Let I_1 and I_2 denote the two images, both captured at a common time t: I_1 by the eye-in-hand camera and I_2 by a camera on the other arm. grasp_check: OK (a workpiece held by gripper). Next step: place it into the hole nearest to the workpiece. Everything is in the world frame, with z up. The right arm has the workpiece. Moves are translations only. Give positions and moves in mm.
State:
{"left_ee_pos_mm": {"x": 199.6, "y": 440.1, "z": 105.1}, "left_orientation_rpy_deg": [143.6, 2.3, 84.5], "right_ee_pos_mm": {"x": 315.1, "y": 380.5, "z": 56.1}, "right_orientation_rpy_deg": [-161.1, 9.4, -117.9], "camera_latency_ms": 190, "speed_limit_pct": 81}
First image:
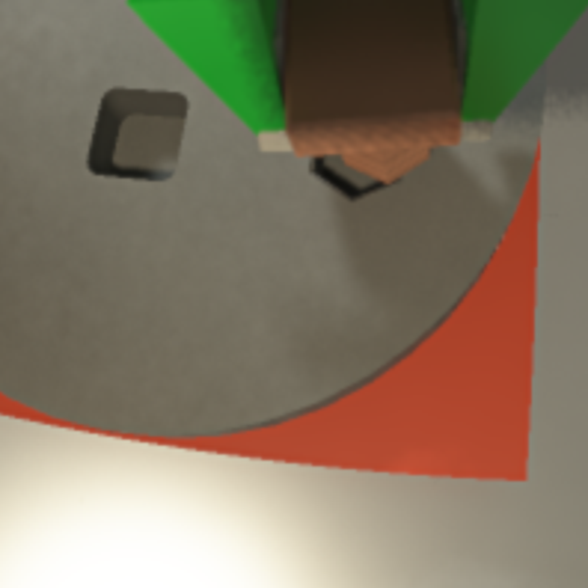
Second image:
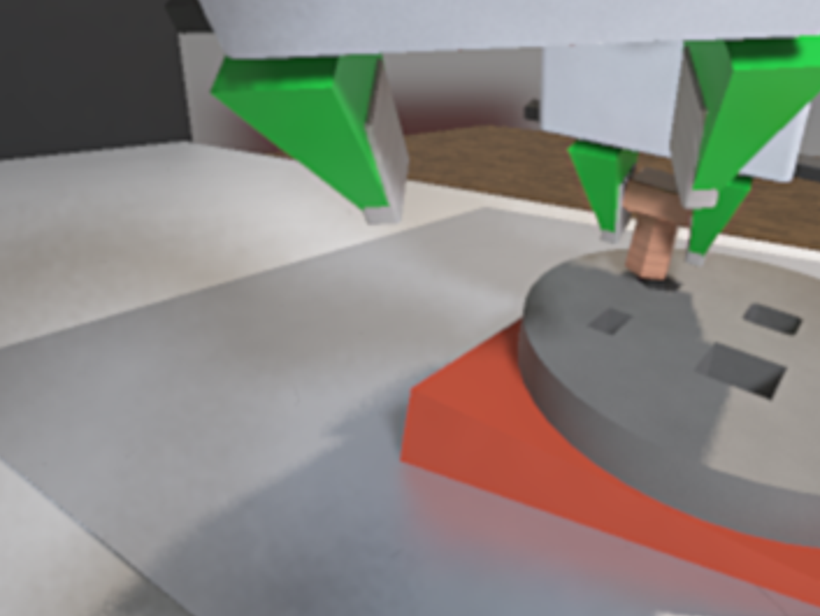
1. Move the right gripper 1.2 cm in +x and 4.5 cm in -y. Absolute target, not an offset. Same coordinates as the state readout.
{"x": 327.1, "y": 335.5, "z": 56.1}

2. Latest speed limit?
81%
